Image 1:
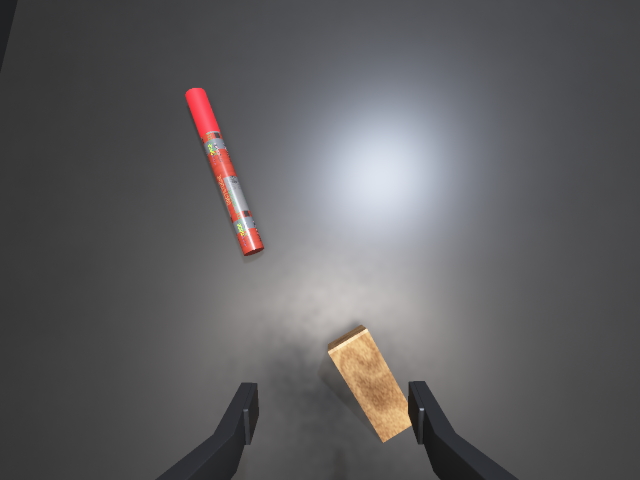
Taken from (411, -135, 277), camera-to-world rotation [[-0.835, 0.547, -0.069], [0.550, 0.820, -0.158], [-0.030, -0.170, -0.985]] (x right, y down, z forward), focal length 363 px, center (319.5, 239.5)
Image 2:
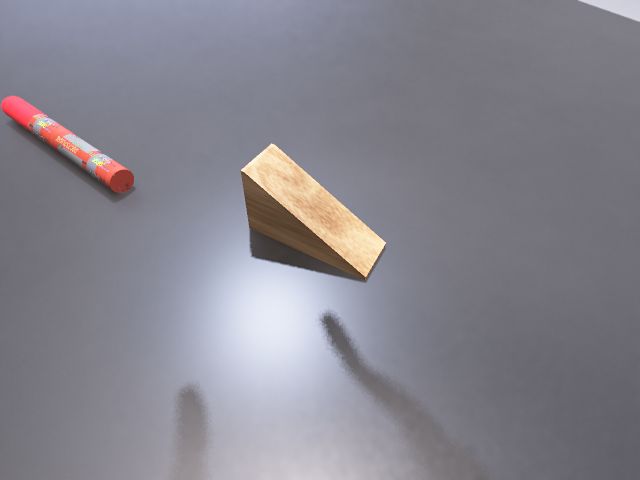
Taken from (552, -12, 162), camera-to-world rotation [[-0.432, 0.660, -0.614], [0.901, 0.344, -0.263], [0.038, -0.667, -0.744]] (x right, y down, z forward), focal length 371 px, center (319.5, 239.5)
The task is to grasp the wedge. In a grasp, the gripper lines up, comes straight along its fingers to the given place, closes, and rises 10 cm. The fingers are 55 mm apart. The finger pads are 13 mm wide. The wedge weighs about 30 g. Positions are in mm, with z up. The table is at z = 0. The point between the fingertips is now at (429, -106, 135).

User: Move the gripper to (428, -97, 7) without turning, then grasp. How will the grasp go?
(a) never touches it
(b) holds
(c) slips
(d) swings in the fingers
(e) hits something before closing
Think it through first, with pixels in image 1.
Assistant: Open fingertips: (302, 362) and (380, 361)
Their height above the table: 7 mm
Way in: a finger hits the wedge at (385, 368).
Answer: e

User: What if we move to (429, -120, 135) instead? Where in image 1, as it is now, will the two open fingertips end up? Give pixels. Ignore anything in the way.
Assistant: (239, 366) and (386, 364)

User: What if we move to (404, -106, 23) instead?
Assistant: (322, 334) and (403, 333)

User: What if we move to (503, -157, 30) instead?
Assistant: (155, 352) and (238, 351)

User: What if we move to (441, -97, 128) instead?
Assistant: (248, 432) and (393, 431)

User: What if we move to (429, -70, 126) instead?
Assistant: (313, 477) and (460, 477)

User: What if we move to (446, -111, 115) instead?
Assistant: (227, 398) and (357, 397)

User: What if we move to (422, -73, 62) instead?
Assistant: (326, 410) and (425, 409)
